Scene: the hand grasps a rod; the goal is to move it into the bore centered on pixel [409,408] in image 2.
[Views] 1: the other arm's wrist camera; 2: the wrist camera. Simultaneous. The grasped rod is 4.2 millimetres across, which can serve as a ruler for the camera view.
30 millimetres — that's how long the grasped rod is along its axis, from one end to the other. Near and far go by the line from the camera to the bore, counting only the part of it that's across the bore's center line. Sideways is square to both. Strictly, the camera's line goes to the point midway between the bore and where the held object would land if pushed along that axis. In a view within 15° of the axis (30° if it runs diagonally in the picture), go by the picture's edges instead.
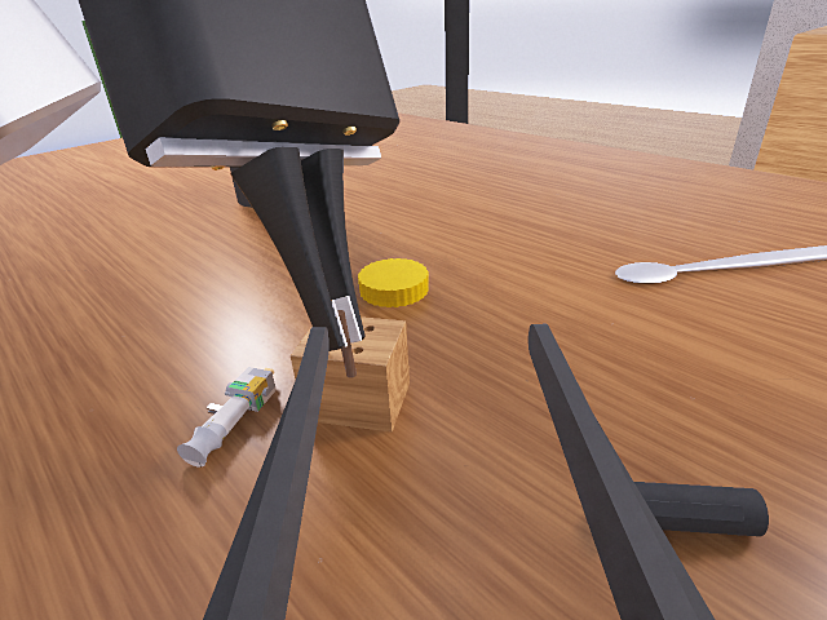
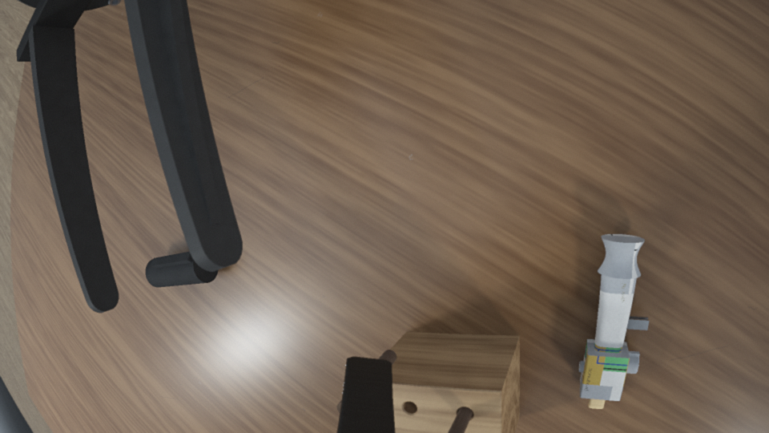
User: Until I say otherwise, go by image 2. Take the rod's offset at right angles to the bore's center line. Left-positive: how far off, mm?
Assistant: 14 mm
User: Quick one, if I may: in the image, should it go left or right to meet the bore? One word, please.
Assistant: right
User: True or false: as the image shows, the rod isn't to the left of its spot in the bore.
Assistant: False
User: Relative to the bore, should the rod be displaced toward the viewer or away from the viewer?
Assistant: Away from the viewer
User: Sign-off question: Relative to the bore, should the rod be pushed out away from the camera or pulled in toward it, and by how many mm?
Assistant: Out away from the camera, 12 mm
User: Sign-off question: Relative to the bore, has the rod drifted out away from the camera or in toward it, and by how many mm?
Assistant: In toward the camera, 12 mm
